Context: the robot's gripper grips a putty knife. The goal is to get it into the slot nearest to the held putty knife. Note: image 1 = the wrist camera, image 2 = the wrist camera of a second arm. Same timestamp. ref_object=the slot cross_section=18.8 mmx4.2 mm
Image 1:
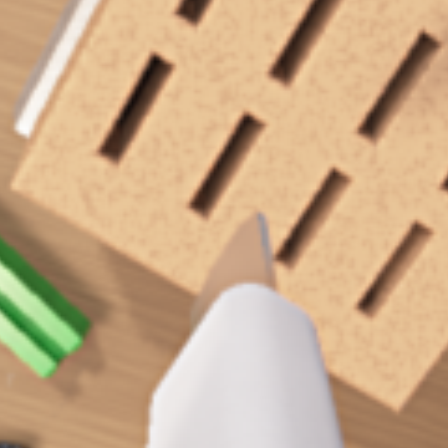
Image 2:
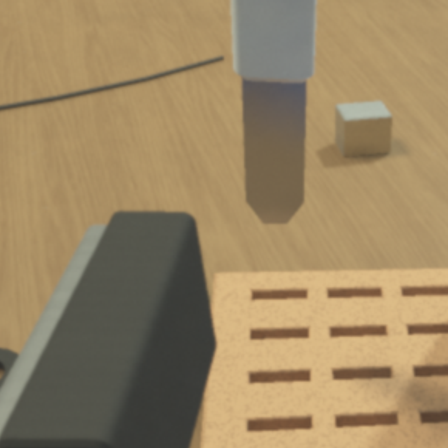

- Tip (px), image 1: (227, 247)
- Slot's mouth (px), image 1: (226, 167)
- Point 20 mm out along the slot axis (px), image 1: (232, 202)
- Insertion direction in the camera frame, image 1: [-0.05, -0.53, 0.85]
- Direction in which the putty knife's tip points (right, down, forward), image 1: [-0.02, -0.49, 0.87]
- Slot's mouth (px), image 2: (279, 333)
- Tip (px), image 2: (275, 223)
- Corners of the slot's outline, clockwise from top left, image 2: (250, 329), (308, 327), (309, 337), (250, 338)
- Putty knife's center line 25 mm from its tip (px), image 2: (274, 148)
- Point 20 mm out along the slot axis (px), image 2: (278, 289)
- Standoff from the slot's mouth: 44.8 mm
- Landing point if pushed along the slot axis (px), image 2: (279, 327)
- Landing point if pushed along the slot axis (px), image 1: (215, 161)
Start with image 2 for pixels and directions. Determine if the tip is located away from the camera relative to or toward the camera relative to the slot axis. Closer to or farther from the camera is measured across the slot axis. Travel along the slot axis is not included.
Away
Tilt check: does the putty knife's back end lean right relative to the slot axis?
Yes
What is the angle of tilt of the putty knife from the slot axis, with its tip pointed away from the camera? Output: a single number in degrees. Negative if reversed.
-3
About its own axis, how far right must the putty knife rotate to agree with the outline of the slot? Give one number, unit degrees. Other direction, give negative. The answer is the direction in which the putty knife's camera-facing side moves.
1
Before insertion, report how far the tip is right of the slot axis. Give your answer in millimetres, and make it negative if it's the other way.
-0.1
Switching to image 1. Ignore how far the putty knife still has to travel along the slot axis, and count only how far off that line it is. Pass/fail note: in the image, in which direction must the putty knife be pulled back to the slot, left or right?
Right
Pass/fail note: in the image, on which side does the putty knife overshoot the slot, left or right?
Left
